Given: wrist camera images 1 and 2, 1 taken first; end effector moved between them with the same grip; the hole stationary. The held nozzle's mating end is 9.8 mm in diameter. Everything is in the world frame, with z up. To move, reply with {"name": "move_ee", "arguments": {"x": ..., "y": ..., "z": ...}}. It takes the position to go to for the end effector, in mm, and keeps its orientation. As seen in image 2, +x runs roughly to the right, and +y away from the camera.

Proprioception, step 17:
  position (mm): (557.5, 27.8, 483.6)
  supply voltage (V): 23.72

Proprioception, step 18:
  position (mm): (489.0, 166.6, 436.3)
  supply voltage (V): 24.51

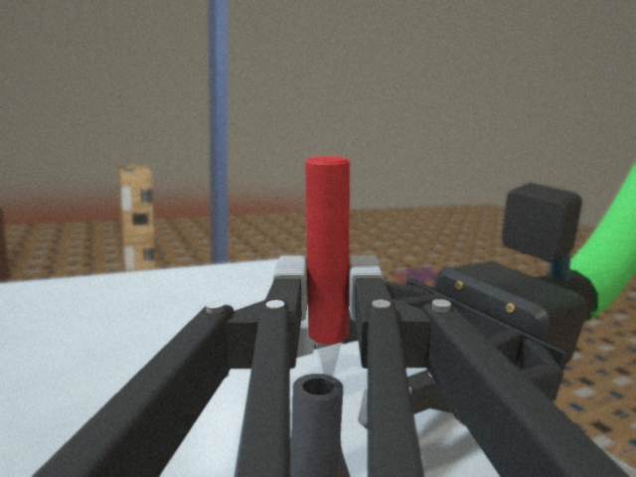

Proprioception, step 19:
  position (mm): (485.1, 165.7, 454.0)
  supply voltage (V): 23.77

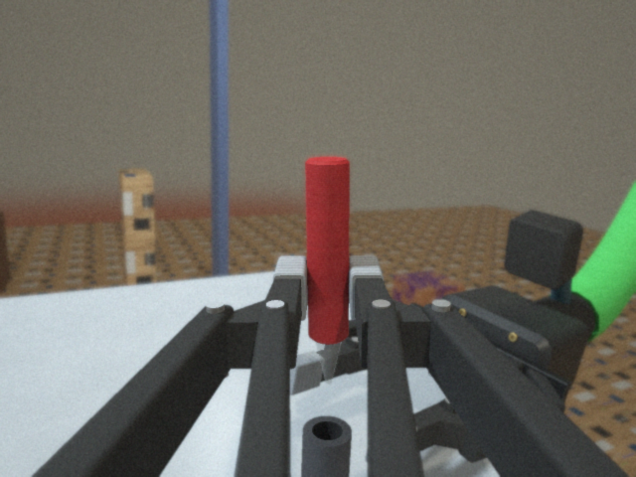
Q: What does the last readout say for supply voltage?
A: 23.77 V
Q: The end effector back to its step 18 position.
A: {"name": "move_ee", "arguments": {"x": 489.0, "y": 166.6, "z": 436.3}}
